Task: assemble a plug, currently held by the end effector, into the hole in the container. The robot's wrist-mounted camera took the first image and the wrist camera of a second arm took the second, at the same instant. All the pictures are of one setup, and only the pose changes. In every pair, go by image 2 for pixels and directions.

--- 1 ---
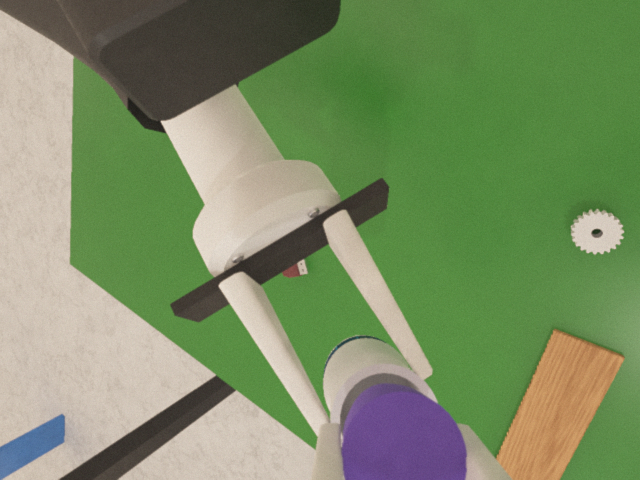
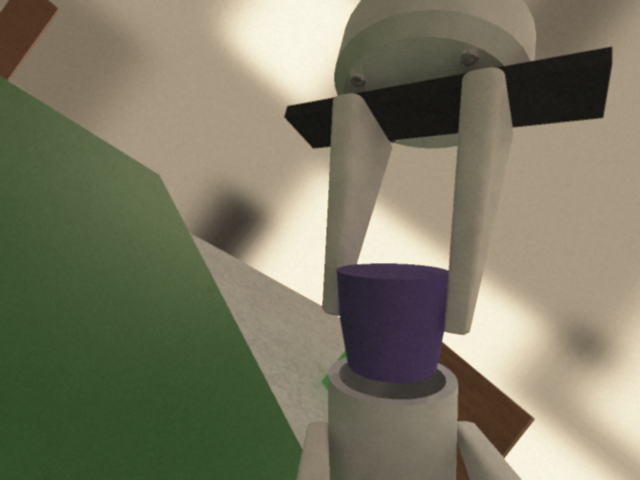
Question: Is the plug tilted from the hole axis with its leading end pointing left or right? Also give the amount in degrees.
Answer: 0 degrees

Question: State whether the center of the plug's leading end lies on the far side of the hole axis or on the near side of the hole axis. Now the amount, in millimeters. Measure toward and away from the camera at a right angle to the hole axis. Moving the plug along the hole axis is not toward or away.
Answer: 0.0 mm

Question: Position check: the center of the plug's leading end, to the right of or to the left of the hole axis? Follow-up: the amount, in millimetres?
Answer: 0.0 mm
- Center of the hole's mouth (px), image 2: [391, 374]

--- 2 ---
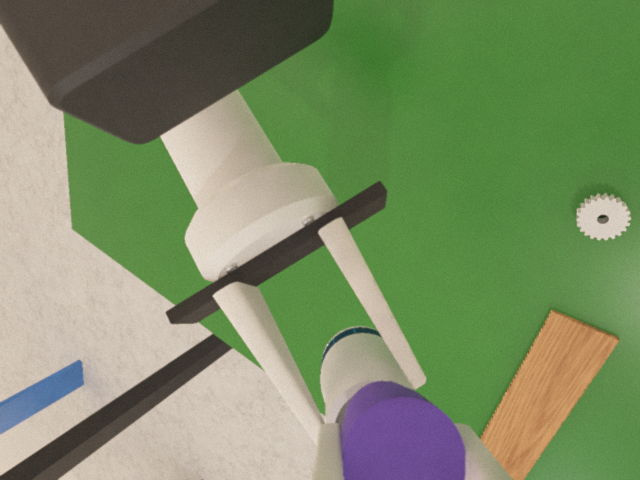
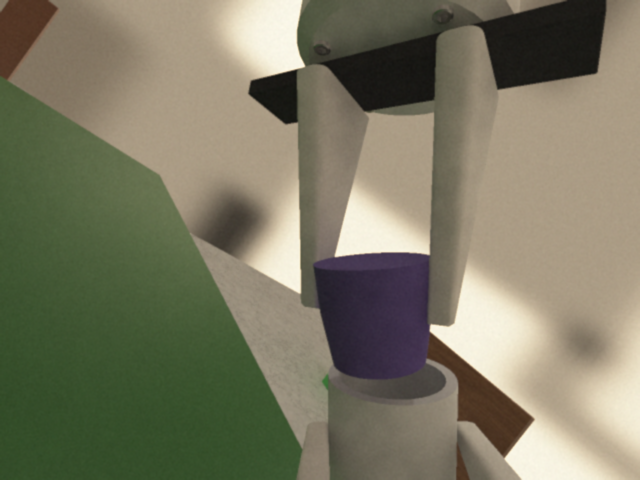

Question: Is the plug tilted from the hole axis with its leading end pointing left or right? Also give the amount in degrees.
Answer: Right, 4 degrees

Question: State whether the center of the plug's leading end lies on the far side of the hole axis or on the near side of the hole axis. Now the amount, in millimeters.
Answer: Near side, 6.2 mm

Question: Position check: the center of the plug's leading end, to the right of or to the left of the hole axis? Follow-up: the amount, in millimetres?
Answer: Left, 3.4 mm
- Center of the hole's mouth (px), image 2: [391, 374]

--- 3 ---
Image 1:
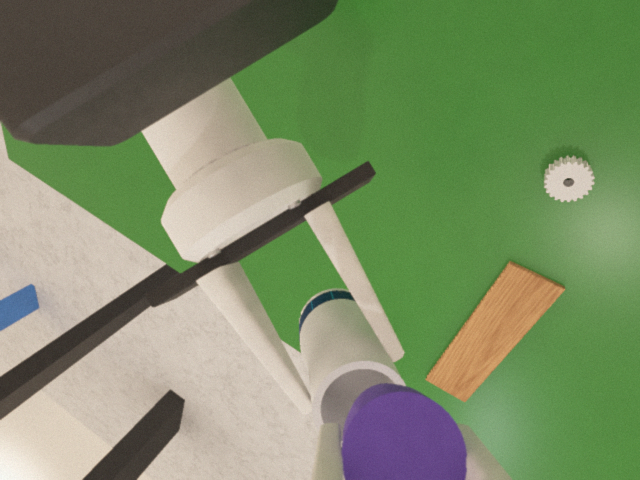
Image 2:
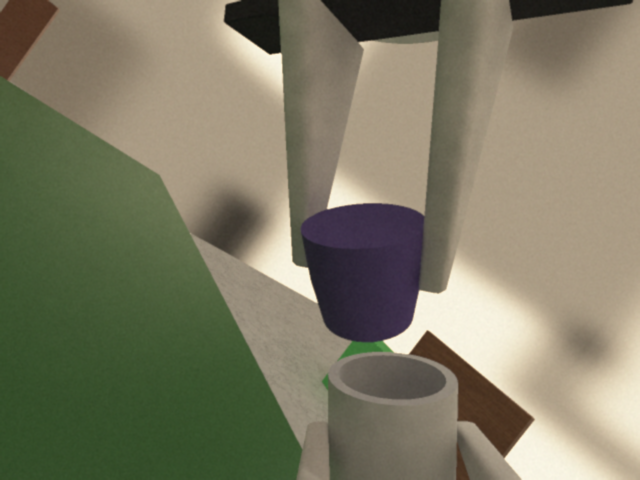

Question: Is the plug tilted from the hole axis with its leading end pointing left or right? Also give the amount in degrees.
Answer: Right, 2 degrees

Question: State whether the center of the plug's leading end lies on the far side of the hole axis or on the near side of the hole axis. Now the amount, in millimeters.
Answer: Near side, 3.3 mm

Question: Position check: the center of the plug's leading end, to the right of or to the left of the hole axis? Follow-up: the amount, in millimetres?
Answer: Left, 6.7 mm
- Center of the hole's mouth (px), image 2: [391, 374]

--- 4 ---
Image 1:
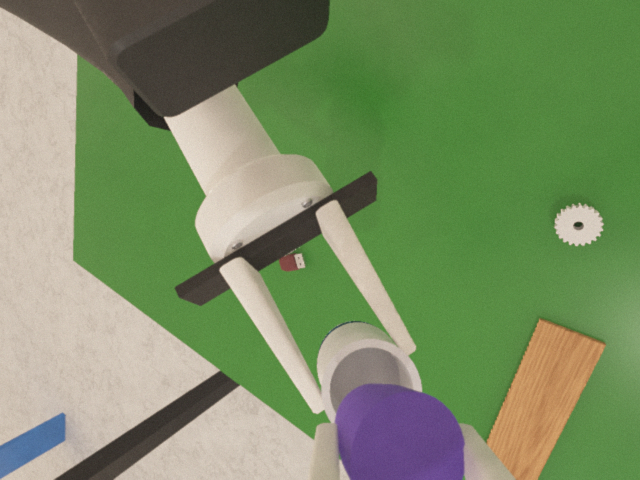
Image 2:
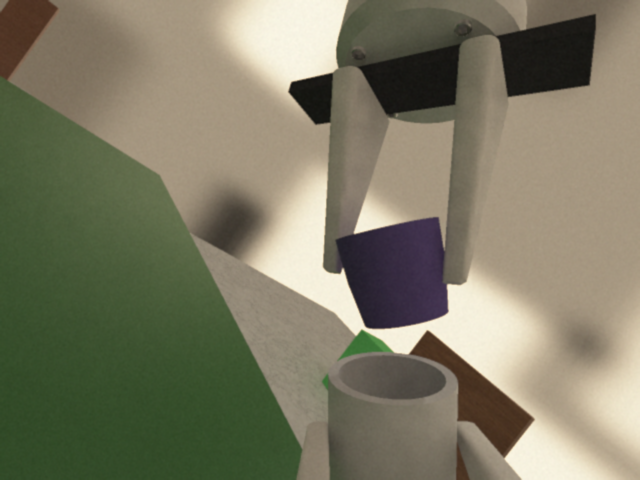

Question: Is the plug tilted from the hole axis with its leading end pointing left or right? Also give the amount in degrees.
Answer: Right, 13 degrees

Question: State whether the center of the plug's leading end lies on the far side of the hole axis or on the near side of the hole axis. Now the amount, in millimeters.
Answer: Far side, 5.9 mm

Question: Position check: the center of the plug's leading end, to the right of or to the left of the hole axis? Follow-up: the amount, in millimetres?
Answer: Right, 4.0 mm
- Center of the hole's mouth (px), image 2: [391, 374]

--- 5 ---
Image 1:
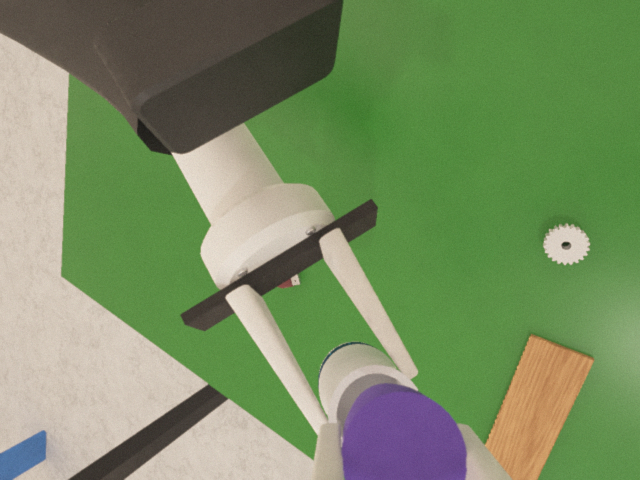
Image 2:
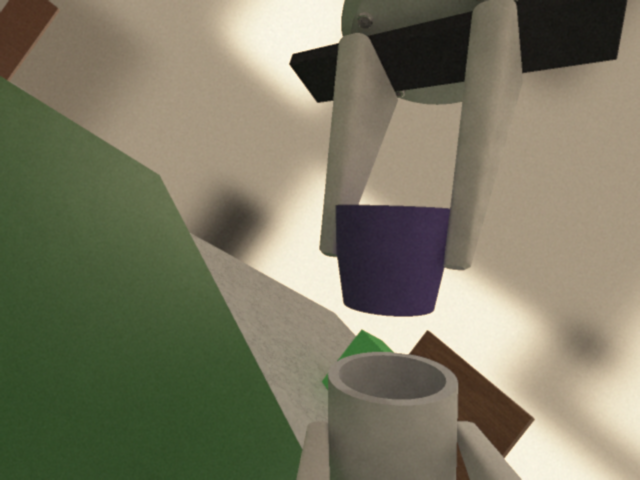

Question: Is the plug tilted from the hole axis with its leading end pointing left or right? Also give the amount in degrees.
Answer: Left, 2 degrees

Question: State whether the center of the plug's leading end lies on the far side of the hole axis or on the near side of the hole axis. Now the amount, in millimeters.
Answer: Near side, 2.5 mm

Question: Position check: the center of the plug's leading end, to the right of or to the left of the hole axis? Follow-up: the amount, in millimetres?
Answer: Left, 1.1 mm
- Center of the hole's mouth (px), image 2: [391, 374]

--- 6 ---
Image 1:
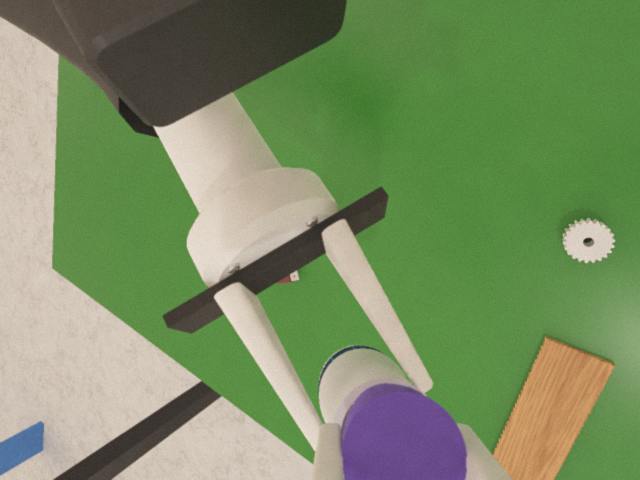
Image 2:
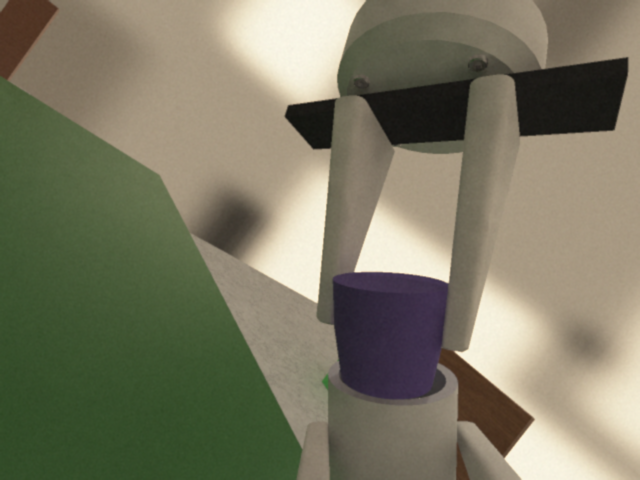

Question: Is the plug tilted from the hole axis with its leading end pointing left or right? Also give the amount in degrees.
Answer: Left, 2 degrees

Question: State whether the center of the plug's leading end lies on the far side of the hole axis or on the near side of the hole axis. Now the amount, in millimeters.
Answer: Near side, 3.8 mm

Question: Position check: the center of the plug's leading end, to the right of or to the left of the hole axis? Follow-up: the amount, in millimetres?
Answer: Left, 1.5 mm
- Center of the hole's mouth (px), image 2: [391, 374]
